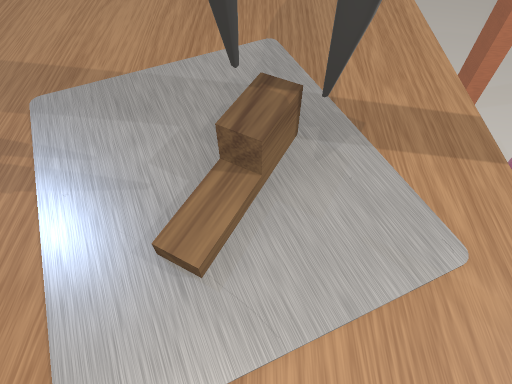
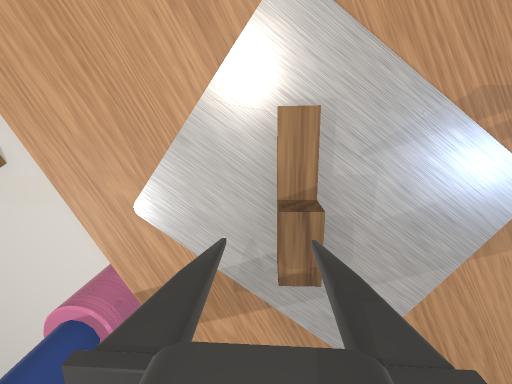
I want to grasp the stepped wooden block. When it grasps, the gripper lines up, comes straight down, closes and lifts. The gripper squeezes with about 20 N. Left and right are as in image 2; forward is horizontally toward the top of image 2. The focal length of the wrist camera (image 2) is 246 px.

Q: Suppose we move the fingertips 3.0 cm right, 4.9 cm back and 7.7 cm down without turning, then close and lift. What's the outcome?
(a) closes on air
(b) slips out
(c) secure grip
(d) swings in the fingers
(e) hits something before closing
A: c

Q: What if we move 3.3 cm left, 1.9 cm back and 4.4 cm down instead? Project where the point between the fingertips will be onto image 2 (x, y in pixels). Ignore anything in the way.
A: [229, 238]
